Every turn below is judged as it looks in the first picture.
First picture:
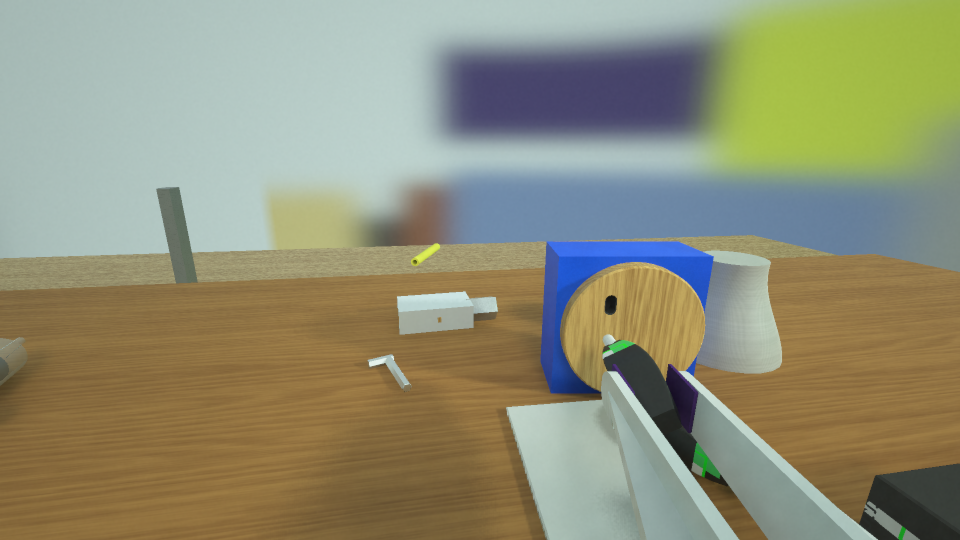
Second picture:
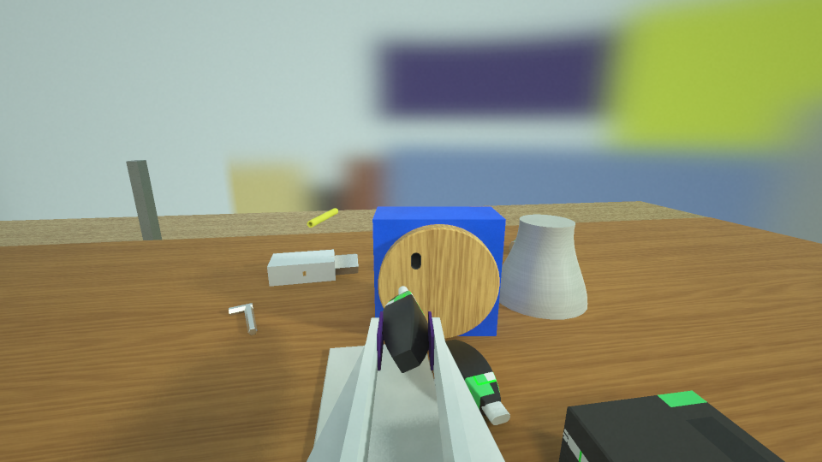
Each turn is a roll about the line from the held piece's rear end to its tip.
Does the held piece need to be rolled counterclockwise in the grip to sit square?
No
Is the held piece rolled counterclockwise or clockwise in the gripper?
Counterclockwise
